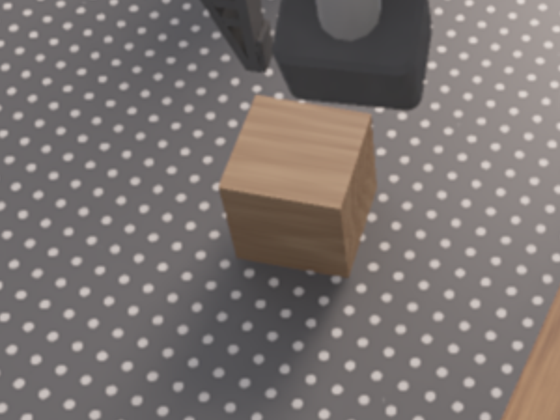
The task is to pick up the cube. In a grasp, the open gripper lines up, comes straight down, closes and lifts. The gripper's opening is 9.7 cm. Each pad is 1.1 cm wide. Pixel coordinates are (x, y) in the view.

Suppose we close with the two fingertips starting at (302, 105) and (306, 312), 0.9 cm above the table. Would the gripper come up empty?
No
